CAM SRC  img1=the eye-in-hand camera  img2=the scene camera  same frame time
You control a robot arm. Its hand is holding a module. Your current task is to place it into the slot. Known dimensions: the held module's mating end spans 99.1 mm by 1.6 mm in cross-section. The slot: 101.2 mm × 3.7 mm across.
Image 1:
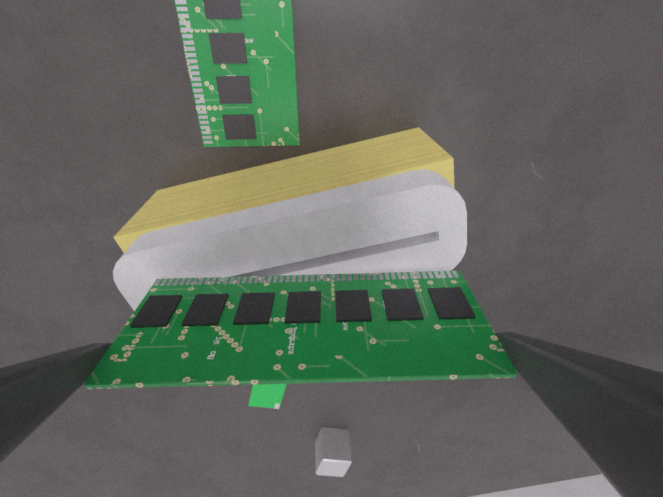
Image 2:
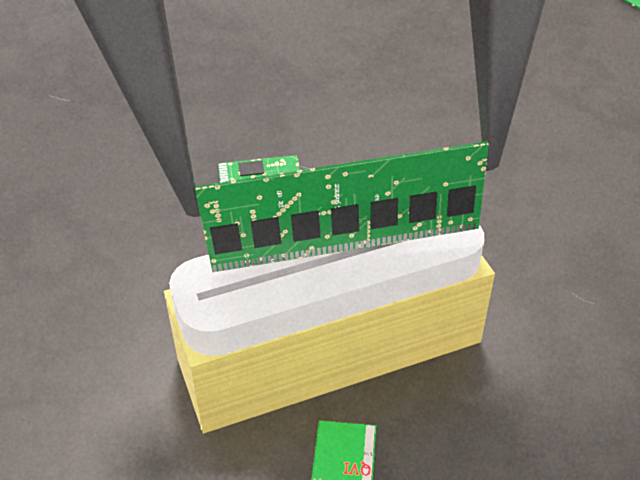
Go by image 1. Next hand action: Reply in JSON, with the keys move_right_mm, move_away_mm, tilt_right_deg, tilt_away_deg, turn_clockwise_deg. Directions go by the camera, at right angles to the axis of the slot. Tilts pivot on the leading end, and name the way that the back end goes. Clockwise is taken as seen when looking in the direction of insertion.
{"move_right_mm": -6.1, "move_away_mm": 0.1, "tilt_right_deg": 3, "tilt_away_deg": 0, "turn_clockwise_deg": -11}

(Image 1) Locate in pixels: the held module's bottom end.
(308, 276)

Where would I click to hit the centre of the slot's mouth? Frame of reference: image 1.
(290, 268)

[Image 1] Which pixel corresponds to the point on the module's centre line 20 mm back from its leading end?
(304, 319)

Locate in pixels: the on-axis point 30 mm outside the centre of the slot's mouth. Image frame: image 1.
(284, 334)

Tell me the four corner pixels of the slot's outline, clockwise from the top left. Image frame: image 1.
(149, 294), (436, 231), (437, 240), (154, 302)

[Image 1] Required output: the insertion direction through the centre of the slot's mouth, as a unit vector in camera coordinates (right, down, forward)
[-0.06, -0.53, 0.84]

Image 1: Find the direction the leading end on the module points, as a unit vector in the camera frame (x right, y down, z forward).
[-0.01, -0.53, 0.85]

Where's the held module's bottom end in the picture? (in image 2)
(347, 249)

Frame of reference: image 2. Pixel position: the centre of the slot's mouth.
(330, 259)

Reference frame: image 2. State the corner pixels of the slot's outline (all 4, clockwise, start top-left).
(197, 293), (449, 221), (453, 227), (200, 300)

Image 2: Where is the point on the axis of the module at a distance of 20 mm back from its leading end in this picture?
(345, 209)

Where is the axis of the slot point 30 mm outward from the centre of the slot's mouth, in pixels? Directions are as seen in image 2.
(330, 198)

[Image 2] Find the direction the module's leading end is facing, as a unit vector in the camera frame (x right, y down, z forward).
[0.05, 0.70, 0.71]

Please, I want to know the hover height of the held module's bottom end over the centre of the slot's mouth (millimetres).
4.4

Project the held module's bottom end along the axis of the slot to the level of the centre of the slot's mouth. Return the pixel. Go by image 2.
(346, 257)

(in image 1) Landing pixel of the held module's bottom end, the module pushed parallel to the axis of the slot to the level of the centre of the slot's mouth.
(308, 268)

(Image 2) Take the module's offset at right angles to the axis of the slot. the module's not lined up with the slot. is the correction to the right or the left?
to the left

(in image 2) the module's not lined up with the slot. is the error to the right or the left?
to the right
